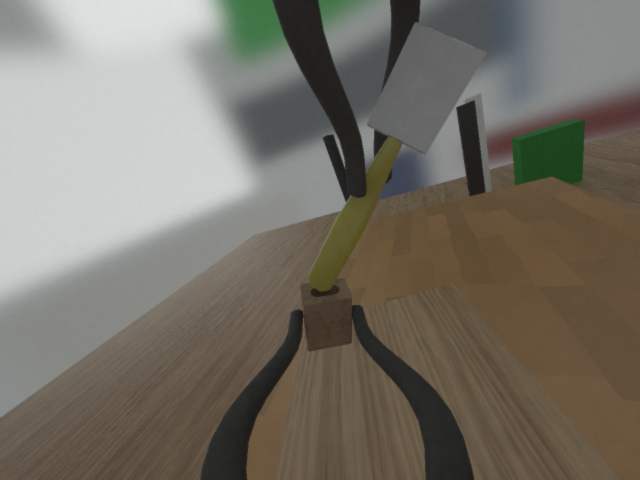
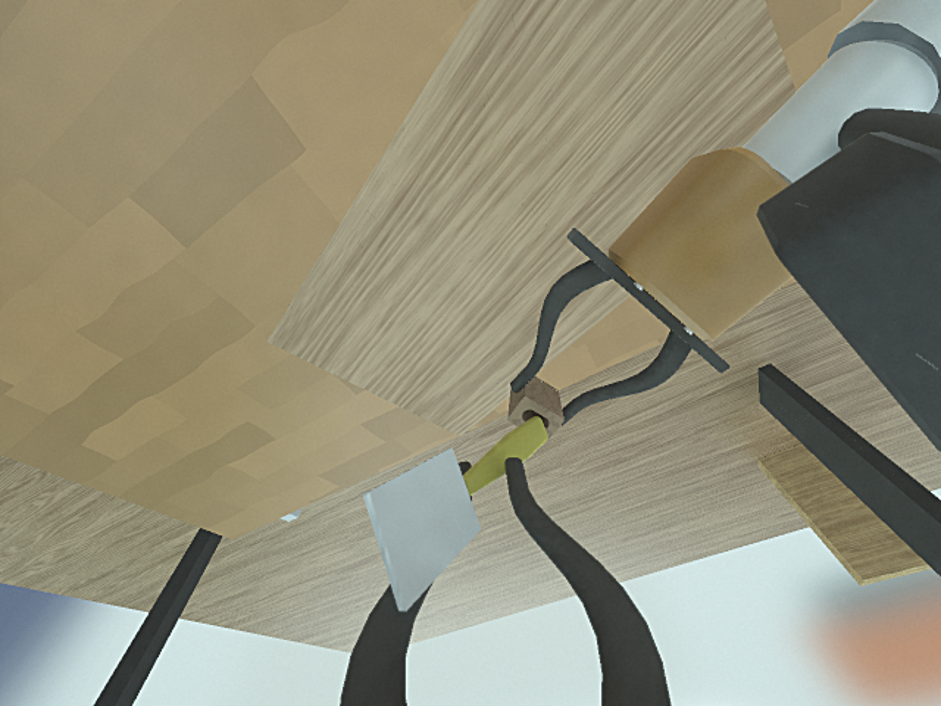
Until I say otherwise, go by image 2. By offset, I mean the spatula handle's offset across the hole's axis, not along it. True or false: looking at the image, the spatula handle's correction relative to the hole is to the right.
False
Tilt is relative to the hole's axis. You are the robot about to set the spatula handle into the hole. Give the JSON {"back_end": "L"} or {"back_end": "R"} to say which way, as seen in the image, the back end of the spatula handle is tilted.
{"back_end": "L"}
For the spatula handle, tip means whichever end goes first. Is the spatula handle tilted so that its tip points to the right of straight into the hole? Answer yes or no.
yes
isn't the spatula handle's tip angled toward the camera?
no
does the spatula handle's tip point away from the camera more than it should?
yes
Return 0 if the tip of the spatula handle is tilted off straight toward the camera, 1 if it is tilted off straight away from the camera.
1
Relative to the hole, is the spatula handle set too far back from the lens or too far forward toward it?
Too far back from the lens, 3.8 mm.
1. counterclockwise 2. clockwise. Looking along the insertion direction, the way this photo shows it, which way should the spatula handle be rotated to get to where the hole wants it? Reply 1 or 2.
1
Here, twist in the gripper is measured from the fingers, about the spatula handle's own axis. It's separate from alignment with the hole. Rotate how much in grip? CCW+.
-19°
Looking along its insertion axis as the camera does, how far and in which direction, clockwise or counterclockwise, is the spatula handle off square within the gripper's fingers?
It's 19° counterclockwise off square in the fingers.
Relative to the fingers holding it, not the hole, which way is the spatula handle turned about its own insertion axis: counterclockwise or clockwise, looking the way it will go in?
Counterclockwise
